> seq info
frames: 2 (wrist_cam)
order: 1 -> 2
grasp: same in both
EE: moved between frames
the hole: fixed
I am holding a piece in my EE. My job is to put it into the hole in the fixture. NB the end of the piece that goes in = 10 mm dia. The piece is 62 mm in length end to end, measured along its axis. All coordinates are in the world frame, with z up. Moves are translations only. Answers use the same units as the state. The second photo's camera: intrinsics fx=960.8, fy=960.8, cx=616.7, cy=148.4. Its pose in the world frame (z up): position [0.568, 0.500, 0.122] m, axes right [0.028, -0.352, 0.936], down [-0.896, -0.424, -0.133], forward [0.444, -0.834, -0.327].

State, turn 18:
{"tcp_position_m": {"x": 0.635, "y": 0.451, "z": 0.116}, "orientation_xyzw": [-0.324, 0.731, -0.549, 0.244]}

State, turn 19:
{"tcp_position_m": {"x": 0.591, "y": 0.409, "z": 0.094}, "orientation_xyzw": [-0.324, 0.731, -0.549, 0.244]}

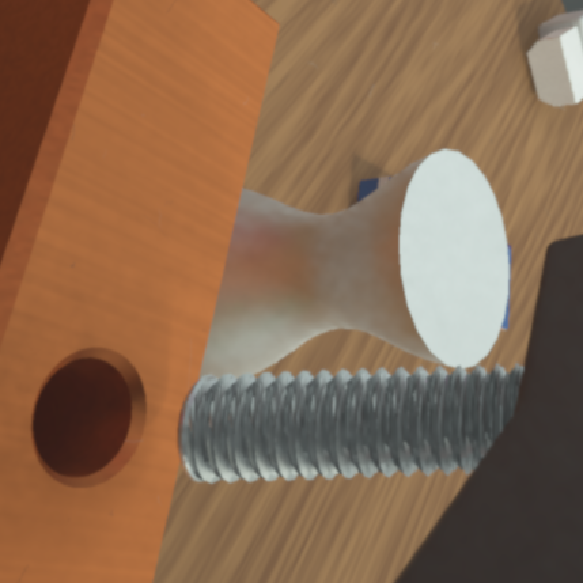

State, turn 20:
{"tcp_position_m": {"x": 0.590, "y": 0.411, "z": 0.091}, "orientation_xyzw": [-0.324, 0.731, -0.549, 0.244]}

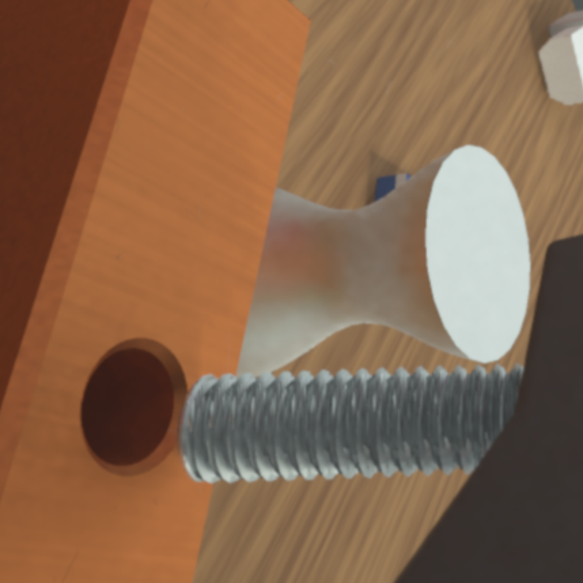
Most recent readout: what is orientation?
[-0.324, 0.731, -0.549, 0.244]

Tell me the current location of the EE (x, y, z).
{"x": 0.590, "y": 0.411, "z": 0.091}

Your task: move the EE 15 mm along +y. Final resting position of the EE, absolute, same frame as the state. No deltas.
{"x": 0.590, "y": 0.426, "z": 0.091}

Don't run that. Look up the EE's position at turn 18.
{"x": 0.635, "y": 0.451, "z": 0.116}
